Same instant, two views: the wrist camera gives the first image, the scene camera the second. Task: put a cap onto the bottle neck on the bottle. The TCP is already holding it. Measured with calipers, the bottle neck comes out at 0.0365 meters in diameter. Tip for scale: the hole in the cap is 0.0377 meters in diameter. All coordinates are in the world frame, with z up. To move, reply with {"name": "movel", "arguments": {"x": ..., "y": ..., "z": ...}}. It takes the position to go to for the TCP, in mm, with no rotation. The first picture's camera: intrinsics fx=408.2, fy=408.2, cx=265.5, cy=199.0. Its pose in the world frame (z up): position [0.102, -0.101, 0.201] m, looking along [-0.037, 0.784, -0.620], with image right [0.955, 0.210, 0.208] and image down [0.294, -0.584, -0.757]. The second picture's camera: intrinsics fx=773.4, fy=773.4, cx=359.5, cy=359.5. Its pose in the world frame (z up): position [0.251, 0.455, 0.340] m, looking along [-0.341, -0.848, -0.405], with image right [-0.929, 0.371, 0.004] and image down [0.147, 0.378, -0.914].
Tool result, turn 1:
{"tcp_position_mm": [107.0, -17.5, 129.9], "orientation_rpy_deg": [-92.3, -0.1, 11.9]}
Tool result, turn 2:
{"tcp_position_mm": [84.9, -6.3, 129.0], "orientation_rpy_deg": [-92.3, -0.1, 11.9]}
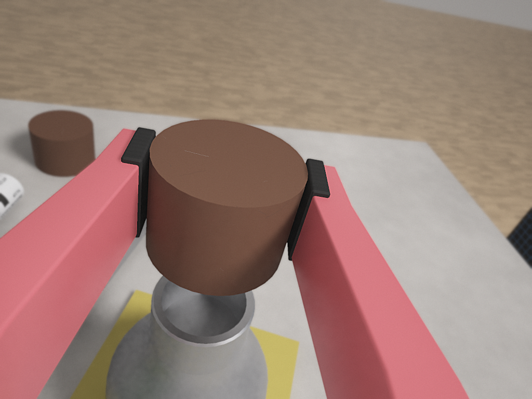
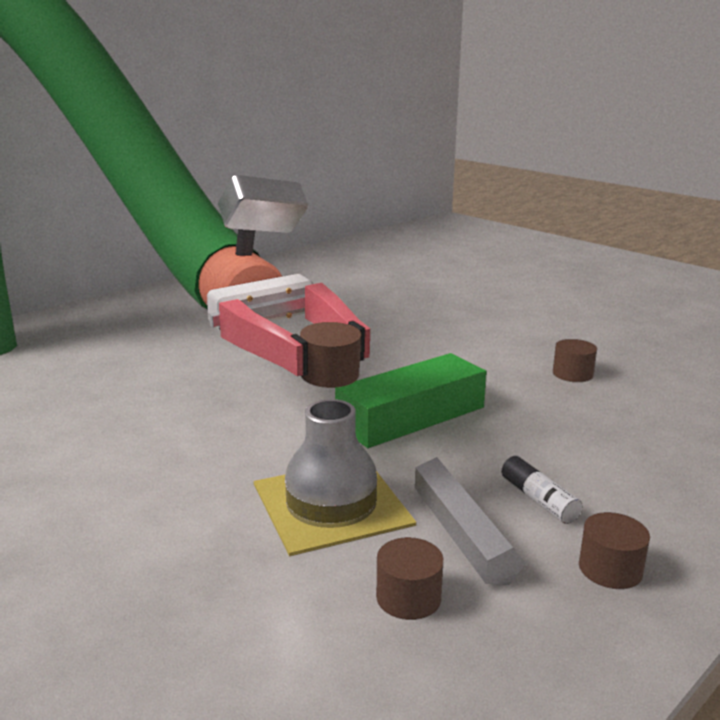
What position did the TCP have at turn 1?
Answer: [107.0, -17.5, 129.9]

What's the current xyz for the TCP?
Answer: [84.9, -6.3, 129.0]

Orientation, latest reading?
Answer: [-92.3, -0.1, 11.9]
